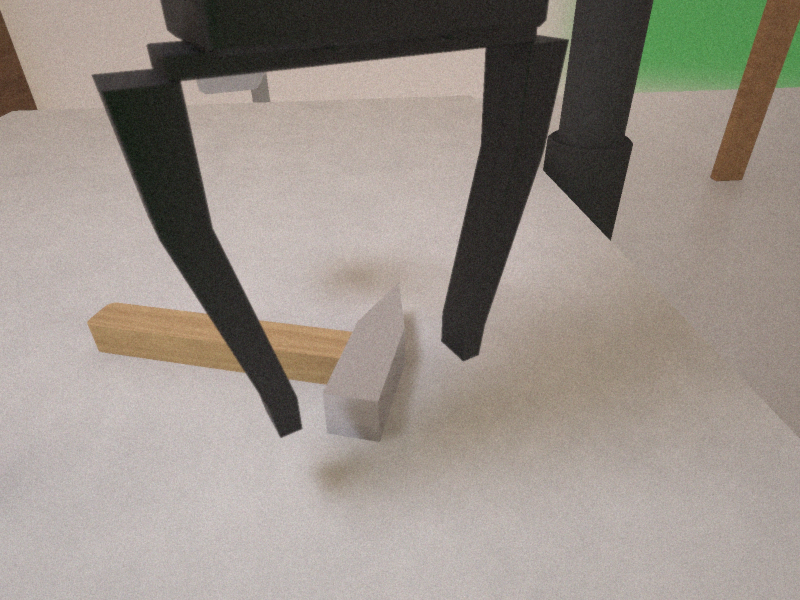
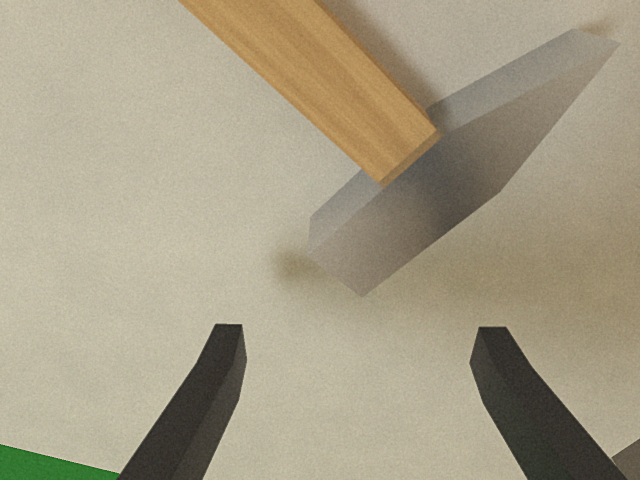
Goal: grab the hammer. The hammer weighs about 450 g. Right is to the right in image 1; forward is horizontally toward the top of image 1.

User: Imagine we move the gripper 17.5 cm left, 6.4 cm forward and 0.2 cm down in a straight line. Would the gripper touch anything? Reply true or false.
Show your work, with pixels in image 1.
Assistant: Path of the gripper's tip: (378, 380) to (47, 303)
Height above the table: 4.3 cm to 4.1 cm
Nothing is in the way.
Answer: false
